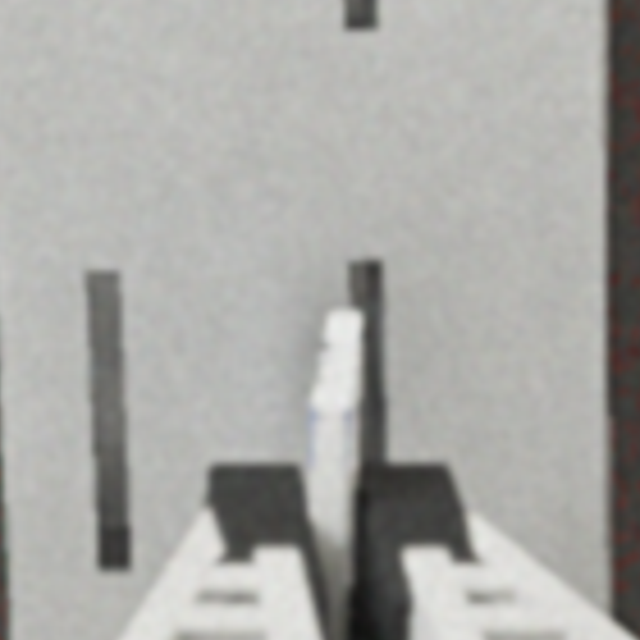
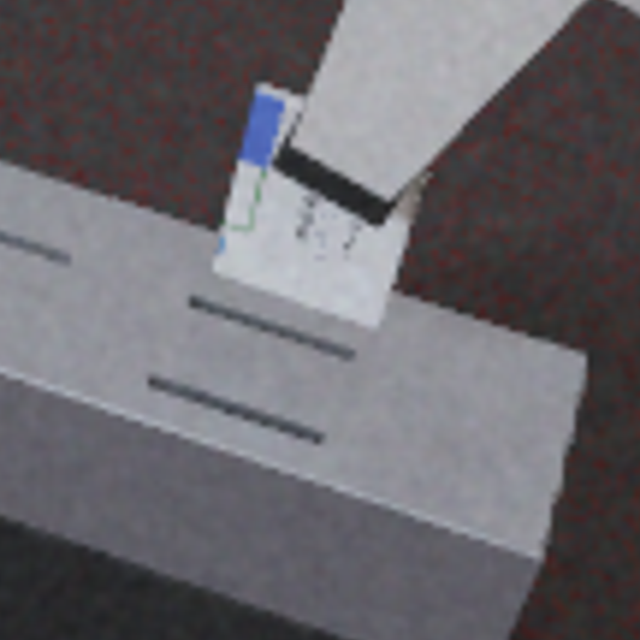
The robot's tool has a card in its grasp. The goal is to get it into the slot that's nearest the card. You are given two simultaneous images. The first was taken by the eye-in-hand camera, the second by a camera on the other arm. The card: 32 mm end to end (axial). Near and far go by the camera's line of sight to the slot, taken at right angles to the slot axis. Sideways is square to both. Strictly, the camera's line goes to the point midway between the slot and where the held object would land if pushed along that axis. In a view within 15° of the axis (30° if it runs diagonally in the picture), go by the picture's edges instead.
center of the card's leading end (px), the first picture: [342, 469]
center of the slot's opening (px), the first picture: [369, 413]
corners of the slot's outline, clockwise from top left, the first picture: [347, 259], [384, 258], [390, 563], [354, 564]
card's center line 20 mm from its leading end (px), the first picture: [333, 543]
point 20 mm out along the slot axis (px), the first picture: [403, 479]
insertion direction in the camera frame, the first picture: [0.01, -0.15, 0.99]
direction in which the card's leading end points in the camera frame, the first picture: [0.14, -0.13, 0.98]
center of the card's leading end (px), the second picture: [295, 296]
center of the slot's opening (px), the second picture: [270, 327]
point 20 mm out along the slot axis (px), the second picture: [306, 212]
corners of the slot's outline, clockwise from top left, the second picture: [189, 294], [356, 350], [352, 361], [184, 305]
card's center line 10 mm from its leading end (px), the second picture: [310, 243]
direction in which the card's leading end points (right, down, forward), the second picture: [-0.09, 0.66, 0.74]
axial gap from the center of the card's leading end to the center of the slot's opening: 8.5 mm
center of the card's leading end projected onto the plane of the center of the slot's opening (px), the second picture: [280, 344]
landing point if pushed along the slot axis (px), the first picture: [330, 442]
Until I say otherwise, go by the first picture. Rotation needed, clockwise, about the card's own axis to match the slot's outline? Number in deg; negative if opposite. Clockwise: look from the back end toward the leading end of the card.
-2
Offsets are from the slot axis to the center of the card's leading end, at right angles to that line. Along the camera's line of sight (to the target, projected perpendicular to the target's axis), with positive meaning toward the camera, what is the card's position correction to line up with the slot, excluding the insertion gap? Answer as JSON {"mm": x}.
{"mm": 0.9}
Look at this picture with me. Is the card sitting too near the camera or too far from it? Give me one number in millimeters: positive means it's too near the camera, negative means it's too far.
-0.9 mm
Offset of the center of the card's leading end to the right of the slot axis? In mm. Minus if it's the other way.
-3.7
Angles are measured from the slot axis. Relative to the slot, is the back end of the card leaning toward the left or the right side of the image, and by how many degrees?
Toward the left side, 7 degrees
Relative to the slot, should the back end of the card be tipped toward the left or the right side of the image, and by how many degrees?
Toward the right side, 7 degrees
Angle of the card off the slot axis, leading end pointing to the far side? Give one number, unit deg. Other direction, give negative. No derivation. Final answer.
4
